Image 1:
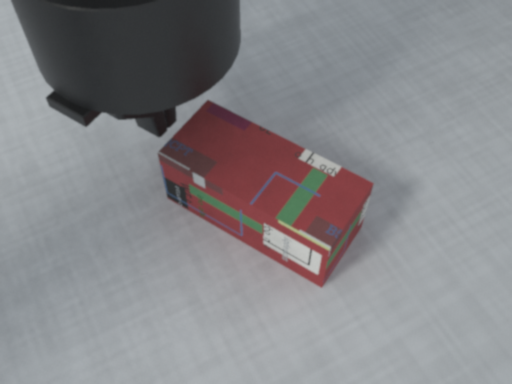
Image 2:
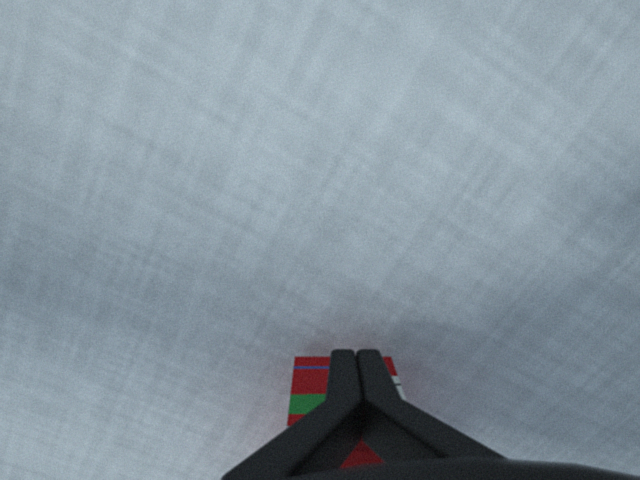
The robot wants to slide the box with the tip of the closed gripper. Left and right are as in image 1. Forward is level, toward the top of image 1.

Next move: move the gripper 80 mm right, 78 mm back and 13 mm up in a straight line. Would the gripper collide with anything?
Yes.
